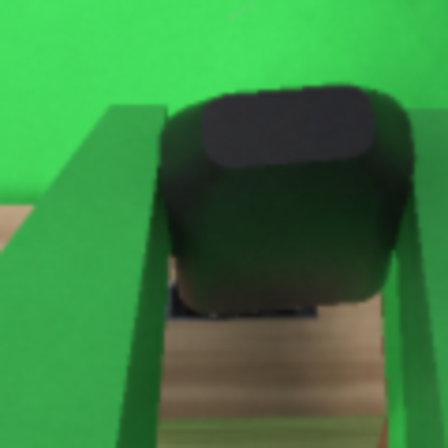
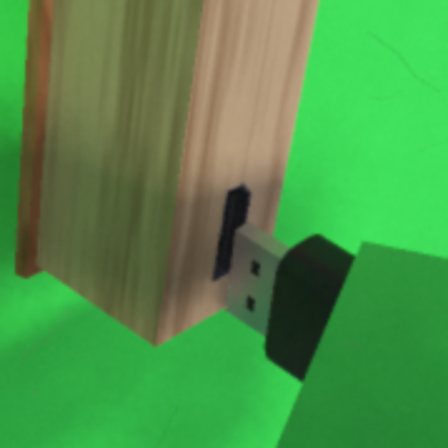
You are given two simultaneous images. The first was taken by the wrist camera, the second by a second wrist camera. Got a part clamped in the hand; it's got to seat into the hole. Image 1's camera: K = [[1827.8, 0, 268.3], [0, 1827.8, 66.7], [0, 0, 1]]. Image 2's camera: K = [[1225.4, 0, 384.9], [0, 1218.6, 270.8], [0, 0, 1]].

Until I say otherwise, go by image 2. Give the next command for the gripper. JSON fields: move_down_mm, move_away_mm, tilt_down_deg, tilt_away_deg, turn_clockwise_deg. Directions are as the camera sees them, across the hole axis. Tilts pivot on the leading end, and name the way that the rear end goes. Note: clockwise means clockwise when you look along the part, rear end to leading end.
{"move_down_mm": -3.2, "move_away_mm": -2.2, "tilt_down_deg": -1, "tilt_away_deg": 0, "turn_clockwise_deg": 4}
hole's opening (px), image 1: (241, 292)
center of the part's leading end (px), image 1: (280, 288)
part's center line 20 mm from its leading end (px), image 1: (283, 229)
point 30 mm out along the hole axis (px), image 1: (237, 196)
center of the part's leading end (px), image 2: (240, 263)
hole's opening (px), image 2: (232, 231)
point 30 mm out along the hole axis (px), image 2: (412, 342)
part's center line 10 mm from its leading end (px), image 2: (296, 300)
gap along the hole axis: 2.5 mm
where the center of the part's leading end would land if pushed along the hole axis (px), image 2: (226, 255)
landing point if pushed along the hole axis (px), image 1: (280, 295)
